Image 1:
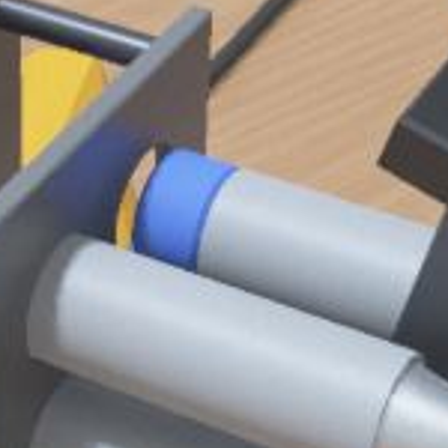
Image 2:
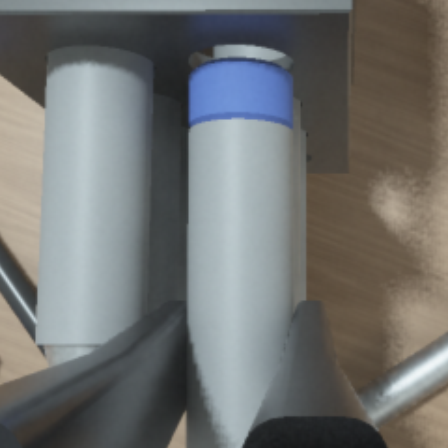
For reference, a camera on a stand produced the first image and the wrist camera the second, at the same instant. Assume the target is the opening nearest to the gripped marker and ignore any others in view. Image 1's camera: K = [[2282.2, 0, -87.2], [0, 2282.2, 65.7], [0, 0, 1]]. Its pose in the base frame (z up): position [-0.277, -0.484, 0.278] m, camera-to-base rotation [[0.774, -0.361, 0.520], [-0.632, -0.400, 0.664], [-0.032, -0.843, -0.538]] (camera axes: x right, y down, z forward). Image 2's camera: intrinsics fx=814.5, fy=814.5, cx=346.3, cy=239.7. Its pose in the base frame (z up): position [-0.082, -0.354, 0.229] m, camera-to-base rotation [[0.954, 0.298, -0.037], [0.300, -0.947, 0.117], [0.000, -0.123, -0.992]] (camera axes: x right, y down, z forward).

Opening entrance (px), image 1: (146, 204)
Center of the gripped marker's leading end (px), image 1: (157, 206)
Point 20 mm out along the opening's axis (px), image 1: (292, 254)
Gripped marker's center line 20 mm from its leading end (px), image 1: (304, 255)
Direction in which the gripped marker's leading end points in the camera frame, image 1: [-0.84, -0.27, 0.47]
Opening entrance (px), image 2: (241, 63)
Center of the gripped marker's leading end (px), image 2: (241, 72)
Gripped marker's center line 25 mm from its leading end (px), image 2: (241, 233)
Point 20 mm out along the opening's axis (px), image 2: (240, 191)
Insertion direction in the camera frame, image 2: [0.00, -0.99, 0.12]
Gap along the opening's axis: 0.15 cm
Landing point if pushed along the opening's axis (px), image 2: (241, 63)
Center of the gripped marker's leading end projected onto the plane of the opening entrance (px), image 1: (147, 203)
